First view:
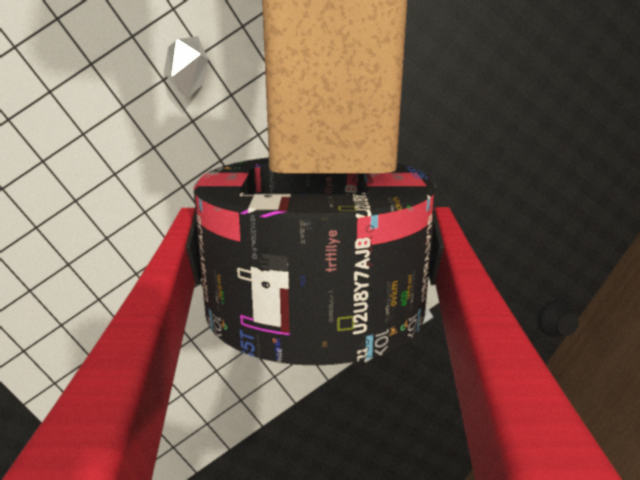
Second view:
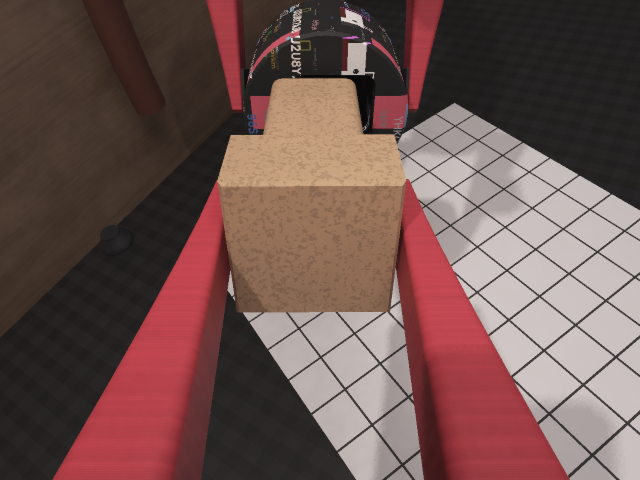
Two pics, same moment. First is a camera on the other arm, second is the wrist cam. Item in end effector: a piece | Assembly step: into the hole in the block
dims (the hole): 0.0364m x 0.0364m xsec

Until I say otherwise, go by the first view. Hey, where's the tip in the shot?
(331, 155)

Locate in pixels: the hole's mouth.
(305, 178)

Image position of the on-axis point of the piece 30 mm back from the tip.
(332, 47)

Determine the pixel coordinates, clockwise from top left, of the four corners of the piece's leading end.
(277, 142), (383, 142), (398, 172), (267, 172)

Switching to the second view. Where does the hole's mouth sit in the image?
(332, 114)

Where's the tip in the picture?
(314, 118)

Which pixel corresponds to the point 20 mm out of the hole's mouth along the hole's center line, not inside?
(333, 138)

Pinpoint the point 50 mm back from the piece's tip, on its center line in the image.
(313, 180)

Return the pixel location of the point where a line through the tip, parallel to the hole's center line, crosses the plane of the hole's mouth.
(314, 110)

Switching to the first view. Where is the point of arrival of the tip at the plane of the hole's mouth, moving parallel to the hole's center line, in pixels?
(331, 180)

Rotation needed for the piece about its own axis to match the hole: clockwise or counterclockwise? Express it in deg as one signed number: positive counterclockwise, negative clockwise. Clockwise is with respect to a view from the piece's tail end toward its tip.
0

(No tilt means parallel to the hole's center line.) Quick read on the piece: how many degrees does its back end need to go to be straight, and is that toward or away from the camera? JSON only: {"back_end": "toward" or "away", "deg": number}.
{"back_end": "away", "deg": 3}

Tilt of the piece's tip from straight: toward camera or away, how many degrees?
Away, 3°

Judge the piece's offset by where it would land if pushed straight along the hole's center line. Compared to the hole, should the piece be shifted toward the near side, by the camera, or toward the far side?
Toward the far side, 2.2 mm.

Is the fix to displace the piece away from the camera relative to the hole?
Yes

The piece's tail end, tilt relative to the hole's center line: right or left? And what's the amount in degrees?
0 deg

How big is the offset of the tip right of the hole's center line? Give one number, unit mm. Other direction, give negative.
+7.9

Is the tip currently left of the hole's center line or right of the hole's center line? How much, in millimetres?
Right, 7.9 mm

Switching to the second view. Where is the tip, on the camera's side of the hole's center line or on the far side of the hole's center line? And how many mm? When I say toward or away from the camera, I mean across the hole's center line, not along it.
Camera's side, 2.4 mm

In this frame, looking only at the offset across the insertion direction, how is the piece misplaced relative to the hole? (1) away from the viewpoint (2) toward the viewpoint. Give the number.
2

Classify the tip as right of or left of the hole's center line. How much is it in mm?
Left, 7.9 mm

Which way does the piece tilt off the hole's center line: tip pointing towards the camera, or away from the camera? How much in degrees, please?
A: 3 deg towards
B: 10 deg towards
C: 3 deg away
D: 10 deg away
C

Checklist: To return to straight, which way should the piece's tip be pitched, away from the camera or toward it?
The tip should be pitched 3° toward the camera.
